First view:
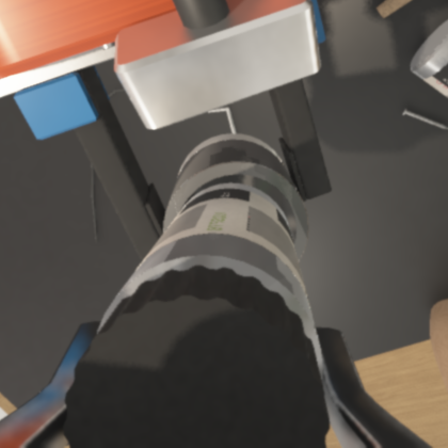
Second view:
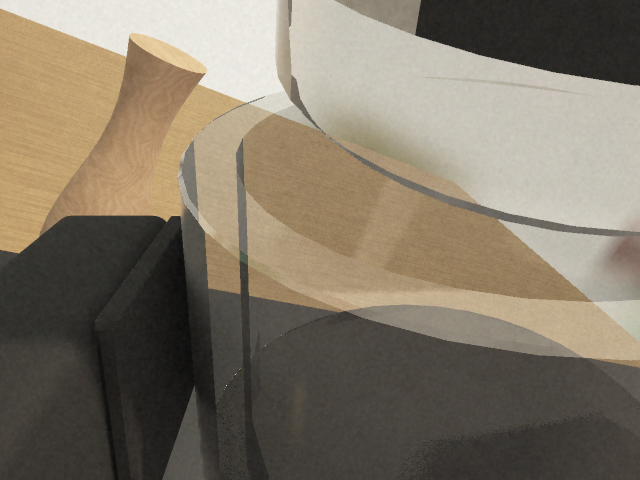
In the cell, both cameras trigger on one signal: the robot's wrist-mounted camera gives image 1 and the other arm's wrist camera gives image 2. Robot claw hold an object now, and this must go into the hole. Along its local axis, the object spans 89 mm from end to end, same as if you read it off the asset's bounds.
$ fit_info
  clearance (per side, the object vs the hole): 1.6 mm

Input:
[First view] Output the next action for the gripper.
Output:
Swing the object's back end 5° to the right and 9° further from the camera, pivoting on its leading end. Shift the object 0.22 cm to the right. Then slide it straight in.
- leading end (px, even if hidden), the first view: [232, 240]
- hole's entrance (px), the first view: [236, 232]
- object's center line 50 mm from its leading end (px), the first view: [219, 305]
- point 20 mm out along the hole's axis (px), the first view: [239, 257]
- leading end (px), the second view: [525, 92]
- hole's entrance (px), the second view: [489, 157]
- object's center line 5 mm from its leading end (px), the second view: [540, 40]
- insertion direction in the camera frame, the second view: [-0.03, 0.88, 0.48]
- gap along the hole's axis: 0.67 cm
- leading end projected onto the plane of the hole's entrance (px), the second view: [512, 159]
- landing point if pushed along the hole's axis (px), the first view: [231, 232]
